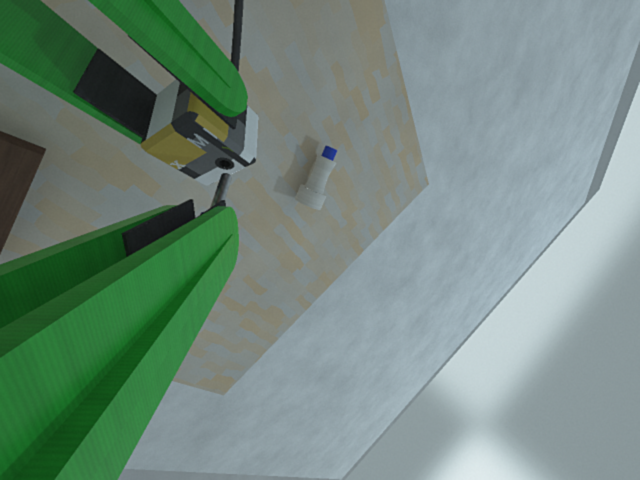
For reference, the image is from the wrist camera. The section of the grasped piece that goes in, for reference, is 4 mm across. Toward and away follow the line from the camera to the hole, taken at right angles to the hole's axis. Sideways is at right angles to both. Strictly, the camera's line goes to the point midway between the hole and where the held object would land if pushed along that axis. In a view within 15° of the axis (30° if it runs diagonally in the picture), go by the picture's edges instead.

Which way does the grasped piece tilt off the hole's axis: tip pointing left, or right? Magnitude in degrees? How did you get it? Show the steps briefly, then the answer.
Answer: Tip at [227, 175]
10 mm back along its center line: [219, 198]
If it were straight, that would be at [224, 198]
The difference has a component of 5.3 px left
At about 2.97 px/mm, that's 5.3 / 2.97 = 1.8 mm
Its tail end leans asin(1.8 / 10) = 10° that way, so its tip points right
Answer: 10° right
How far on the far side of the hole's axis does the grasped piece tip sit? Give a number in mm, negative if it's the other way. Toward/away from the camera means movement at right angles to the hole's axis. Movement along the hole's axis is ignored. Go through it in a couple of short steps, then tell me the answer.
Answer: Tip at [227, 175], hole at [224, 163]
Gap along the axis ≈ 4.5 mm
Pushed straight in, it lands at [228, 165]
Its miss has a component of 0.9 px farther from the camera
Scale that way ≈ 1.62 px/mm
Offset = 0.9 / 1.62 = 0.6 mm
Answer: 0.6
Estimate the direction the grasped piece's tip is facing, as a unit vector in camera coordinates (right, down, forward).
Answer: [0.15, -0.91, 0.39]
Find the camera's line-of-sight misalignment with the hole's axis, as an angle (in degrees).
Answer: 53
